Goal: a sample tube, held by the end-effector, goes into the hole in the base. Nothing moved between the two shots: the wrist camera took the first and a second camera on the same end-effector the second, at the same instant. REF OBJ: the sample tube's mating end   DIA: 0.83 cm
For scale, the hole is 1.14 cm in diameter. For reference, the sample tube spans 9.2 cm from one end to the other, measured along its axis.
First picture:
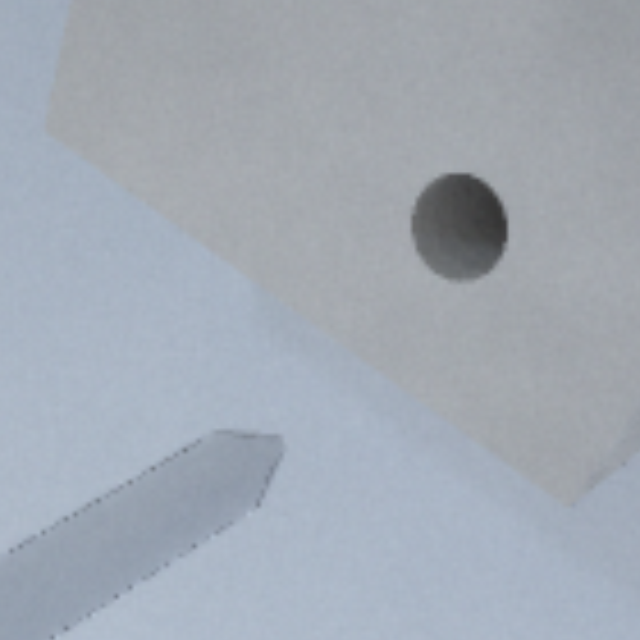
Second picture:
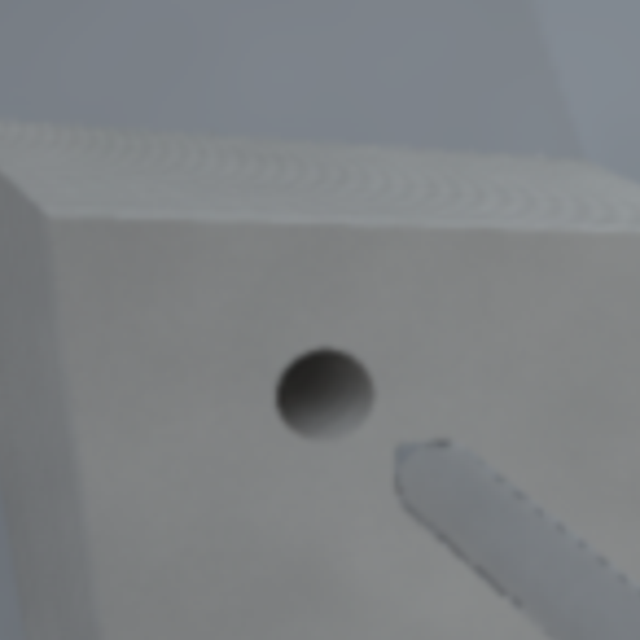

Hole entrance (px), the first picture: (458, 228)
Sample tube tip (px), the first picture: (277, 444)
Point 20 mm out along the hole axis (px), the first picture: (351, 285)
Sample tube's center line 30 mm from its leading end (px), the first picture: (61, 576)
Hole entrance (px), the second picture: (326, 396)
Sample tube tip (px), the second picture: (404, 453)
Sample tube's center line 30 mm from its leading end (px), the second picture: (557, 580)
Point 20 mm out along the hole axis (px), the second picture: (399, 457)
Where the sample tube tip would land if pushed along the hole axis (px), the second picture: (263, 335)
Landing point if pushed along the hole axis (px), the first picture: (477, 321)
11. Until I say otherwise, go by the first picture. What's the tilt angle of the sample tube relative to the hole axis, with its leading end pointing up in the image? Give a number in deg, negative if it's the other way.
0
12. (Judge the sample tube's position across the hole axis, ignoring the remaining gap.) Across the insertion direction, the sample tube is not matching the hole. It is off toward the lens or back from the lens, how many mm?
Back from the lens, 2.9 mm.
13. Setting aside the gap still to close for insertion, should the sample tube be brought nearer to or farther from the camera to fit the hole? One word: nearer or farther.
nearer
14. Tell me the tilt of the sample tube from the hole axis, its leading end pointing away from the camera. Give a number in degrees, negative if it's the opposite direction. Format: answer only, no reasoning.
0
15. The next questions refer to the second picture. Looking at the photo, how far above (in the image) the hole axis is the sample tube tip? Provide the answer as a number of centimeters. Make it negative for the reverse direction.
0.91
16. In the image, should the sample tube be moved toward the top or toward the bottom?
Bottom
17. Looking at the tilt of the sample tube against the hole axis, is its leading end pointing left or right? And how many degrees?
0°
